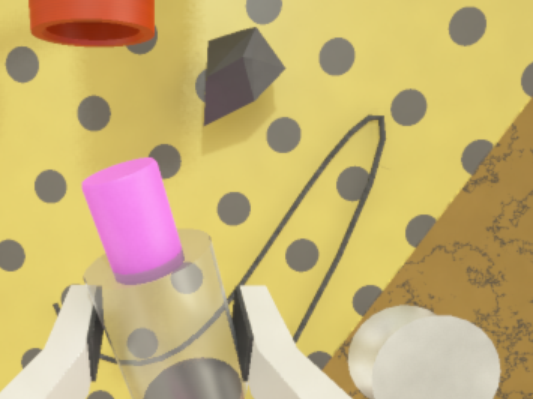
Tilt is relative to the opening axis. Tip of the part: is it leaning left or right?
Left.

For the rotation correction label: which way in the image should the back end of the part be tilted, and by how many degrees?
Left, 18°

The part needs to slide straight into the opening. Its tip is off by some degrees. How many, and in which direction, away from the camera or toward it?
9 degrees, toward the camera.

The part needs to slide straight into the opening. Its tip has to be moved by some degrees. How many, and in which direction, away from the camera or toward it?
9 degrees, away from the camera.

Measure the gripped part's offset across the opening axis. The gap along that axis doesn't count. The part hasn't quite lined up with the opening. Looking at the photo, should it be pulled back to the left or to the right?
It should be pulled back to the left.

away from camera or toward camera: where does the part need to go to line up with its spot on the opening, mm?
toward camera, 5 mm

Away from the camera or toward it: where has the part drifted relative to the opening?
Away from it
